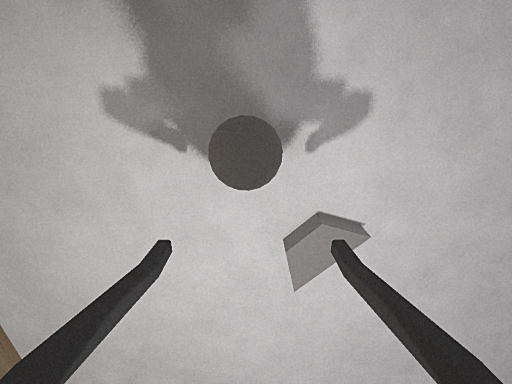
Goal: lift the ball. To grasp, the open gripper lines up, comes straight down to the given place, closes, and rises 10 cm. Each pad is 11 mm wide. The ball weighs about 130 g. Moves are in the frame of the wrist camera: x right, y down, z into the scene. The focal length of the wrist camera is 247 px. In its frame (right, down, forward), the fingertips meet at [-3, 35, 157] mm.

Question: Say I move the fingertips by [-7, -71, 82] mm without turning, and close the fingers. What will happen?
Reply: It's held firmly, and lifts cleanly.

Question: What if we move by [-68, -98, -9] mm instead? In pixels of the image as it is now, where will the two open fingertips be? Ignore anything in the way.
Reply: [52, 85] and [222, 87]

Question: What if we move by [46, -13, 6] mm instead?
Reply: [245, 224] and [398, 224]
